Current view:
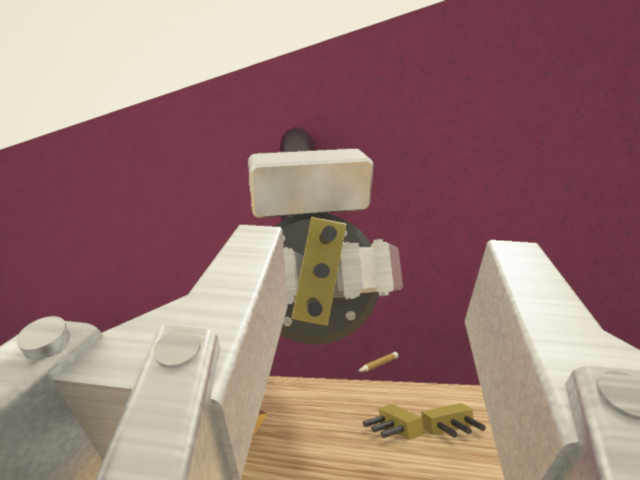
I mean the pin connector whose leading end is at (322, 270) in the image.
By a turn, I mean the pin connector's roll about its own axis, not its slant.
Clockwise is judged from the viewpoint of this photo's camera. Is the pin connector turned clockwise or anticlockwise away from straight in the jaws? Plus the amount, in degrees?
16 deg clockwise

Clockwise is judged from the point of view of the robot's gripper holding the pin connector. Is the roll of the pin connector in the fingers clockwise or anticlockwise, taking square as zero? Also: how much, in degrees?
16 deg anticlockwise
